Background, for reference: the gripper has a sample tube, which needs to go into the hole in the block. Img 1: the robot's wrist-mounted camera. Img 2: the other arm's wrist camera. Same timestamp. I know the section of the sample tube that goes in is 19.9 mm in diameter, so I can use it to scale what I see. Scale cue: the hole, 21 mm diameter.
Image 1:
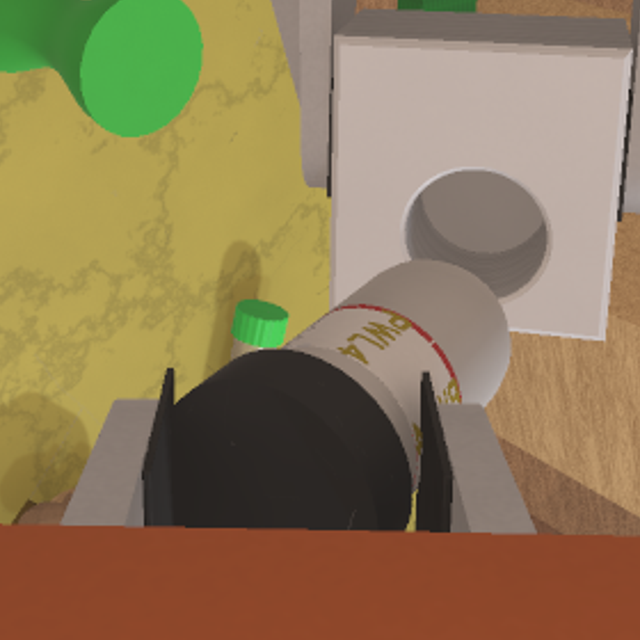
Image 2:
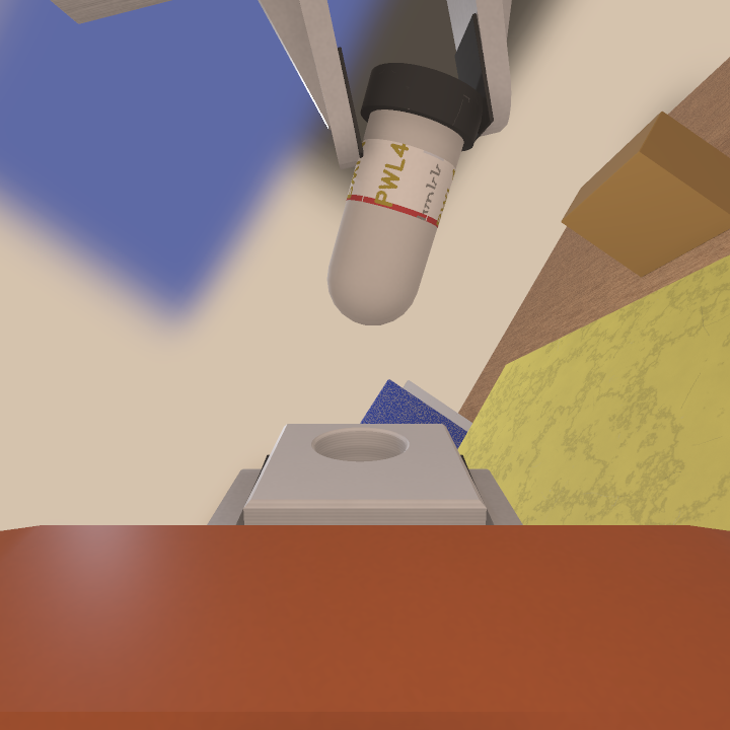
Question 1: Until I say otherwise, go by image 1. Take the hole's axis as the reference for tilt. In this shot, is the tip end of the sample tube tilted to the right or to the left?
It's tilted to the right.
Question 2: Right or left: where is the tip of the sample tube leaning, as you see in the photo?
right
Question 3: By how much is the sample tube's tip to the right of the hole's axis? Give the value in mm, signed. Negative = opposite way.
-0.1
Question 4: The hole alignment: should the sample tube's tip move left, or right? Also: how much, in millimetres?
0.1 mm right
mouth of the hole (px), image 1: (474, 238)
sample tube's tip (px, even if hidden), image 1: (456, 313)
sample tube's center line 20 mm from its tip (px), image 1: (390, 376)
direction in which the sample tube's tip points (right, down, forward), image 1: [0.52, -0.25, 0.82]
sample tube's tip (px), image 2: (360, 322)
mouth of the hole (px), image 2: (360, 442)
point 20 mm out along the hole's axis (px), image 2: (360, 357)
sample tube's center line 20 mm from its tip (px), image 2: (386, 232)
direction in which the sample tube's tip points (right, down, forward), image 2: [-0.28, 0.94, 0.19]
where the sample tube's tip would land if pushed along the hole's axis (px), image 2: (360, 442)
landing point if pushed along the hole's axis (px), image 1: (474, 238)
